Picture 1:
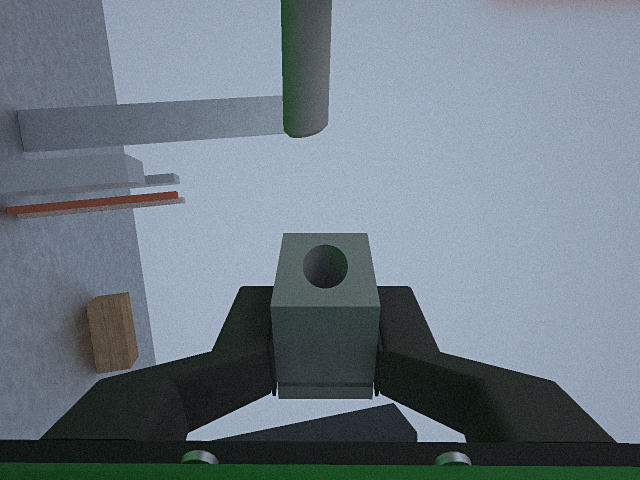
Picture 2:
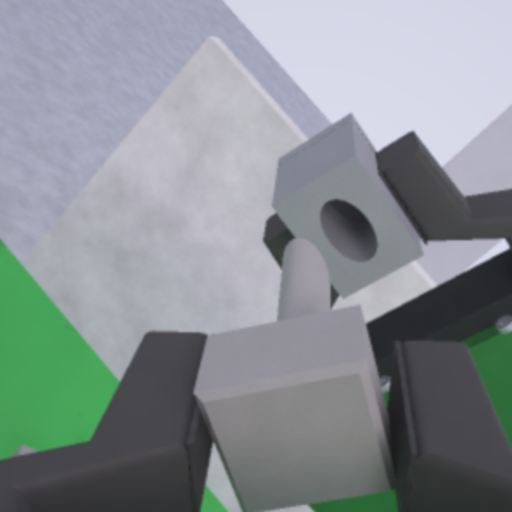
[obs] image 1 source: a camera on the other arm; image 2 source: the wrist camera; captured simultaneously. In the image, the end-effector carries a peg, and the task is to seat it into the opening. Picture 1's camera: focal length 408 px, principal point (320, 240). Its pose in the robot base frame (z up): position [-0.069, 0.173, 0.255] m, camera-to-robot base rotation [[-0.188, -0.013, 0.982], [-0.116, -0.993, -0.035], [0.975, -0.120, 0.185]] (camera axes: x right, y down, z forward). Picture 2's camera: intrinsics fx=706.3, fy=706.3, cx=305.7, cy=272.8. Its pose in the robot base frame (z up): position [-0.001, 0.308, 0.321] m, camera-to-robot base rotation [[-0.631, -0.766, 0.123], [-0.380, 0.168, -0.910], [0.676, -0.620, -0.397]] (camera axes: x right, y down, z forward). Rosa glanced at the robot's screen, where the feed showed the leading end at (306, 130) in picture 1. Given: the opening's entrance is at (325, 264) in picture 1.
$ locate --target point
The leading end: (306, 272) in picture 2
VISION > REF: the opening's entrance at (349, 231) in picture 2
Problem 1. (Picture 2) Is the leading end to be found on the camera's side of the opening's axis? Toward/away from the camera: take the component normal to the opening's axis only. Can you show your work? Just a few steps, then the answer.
Picture 2: leading end at (306, 272), opening at (349, 231)
Picture 1: leading end at (306, 130), opening at (325, 264)
Let g be the gap along the axis, d the offset away from picture 2's camera, and s the offset to the right in picture 2
s ≈ -8.5 mm
In picture 2 it looks 6.9 mm out along the axis: 0.47 g + 0.88 d + 0.05 s = 6.9
In picture 1 it looks 27.9 mm out along the axis: 0.83 g - 0.47 d - 0.3 s = 27.9
Solving: g = 27.1 mm, d = -6.1 mm
Answer: Yes

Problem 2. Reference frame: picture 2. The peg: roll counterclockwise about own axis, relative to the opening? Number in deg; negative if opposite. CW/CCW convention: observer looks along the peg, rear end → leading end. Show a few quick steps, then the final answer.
Across its leading end, its midline runs from (290, 276) to (322, 269)
Matched to the opening, that would run from (293, 280) to (320, 264)
So it's rolled about 20° clockwise
Answer: -20

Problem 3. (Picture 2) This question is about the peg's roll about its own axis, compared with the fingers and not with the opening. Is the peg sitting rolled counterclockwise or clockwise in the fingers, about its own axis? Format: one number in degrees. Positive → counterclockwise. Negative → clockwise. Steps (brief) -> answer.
Across its leading end, its midline runs from (290, 276) to (322, 269)
Square in the fingers, that would run from (290, 272) to (323, 273)
So it's rolled about 16° counterclockwise
Answer: 16

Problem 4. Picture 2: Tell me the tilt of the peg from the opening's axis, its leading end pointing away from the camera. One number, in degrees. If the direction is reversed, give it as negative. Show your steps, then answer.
If it were straight, the peg would be seen about 31° from end-on
It's seen about 29° from end-on
Its rear end leans 31 - 29 = 2° towards the camera, so its leading end points away from the camera
Answer: 2

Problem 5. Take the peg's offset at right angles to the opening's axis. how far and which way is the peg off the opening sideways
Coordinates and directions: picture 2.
8.5 mm left

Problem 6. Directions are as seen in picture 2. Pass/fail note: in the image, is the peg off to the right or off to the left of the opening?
Off to the left
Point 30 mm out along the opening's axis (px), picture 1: (325, 129)
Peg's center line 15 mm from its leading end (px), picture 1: (307, 51)
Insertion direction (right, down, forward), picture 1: [0.01, 0.86, 0.51]
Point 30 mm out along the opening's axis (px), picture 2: (354, 309)
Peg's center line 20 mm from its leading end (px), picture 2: (304, 334)
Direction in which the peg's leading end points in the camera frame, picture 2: [0.02, -0.48, 0.88]
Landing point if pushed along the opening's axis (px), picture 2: (309, 206)
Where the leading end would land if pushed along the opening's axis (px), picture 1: (309, 242)
